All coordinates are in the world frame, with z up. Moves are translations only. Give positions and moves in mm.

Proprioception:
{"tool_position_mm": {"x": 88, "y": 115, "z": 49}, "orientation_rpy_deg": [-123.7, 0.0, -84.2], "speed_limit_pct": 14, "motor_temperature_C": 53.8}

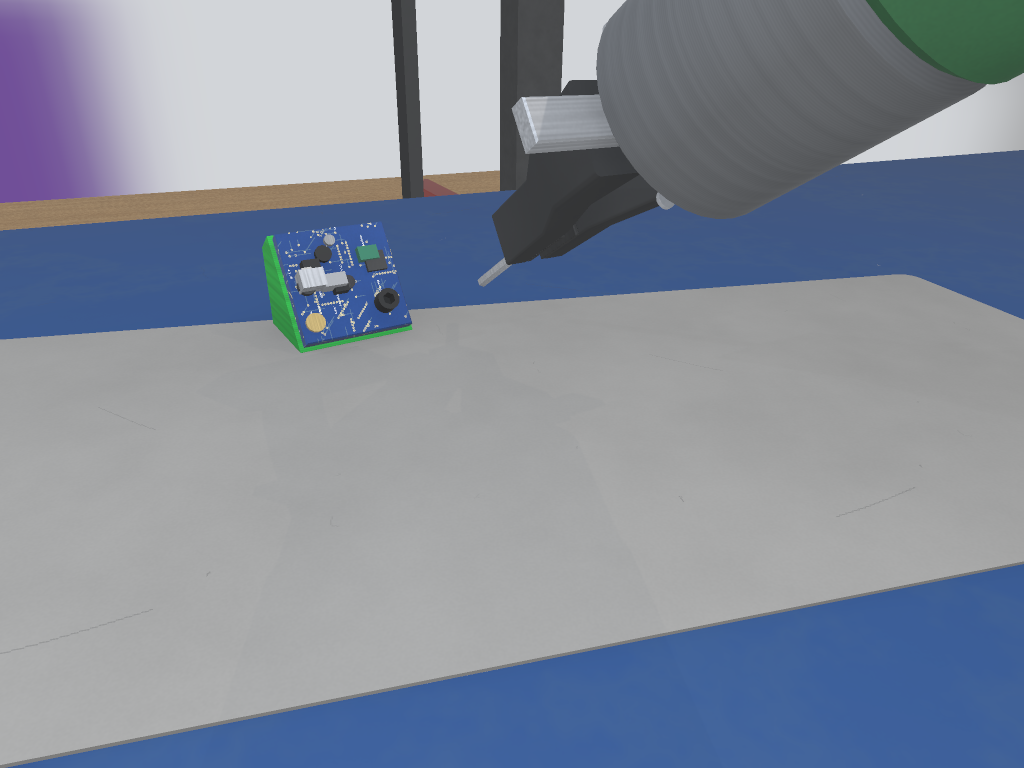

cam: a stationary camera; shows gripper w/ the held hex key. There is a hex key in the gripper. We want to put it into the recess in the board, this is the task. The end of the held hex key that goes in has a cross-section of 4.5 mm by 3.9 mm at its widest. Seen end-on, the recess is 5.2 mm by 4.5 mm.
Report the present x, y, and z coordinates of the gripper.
{"x": 88, "y": 115, "z": 49}
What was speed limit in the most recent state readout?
14%
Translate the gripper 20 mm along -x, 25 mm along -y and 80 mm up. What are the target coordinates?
{"x": 68, "y": 90, "z": 129}
